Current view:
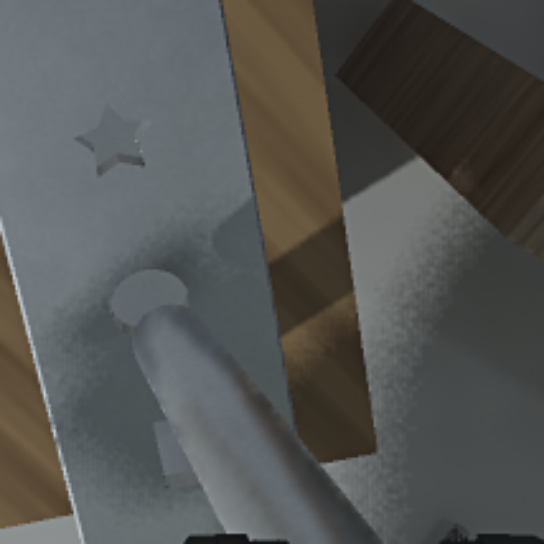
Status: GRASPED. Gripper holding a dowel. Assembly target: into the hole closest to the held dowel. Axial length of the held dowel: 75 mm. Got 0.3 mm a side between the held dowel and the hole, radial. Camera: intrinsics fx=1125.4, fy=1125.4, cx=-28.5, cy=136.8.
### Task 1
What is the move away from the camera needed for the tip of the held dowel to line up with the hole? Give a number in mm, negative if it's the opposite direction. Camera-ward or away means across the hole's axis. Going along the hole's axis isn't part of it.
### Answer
-0.8

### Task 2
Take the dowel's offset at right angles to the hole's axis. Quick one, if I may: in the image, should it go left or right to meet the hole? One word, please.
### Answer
left

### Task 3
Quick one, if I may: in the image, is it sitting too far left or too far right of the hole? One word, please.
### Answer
right

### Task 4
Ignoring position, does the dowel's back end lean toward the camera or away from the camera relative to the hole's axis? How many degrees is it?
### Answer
Toward, 13 degrees

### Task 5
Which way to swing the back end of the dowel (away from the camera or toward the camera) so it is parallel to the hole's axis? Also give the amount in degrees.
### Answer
Away, 13 degrees

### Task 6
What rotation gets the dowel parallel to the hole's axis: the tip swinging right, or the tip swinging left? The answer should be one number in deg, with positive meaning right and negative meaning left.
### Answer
5

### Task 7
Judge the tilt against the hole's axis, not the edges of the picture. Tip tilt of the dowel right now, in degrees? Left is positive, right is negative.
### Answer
+5°
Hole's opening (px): (150, 305)
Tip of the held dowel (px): (170, 341)
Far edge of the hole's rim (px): (160, 338)
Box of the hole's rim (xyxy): [110, 269, 189, 339]
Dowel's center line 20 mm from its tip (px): (213, 406)
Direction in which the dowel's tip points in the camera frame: [-0.01, -0.11, 0.99]

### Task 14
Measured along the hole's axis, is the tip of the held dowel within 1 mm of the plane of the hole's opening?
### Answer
No
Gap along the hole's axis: 7.1 mm
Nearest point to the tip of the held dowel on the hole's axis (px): (160, 337)
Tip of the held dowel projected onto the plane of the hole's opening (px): (160, 308)
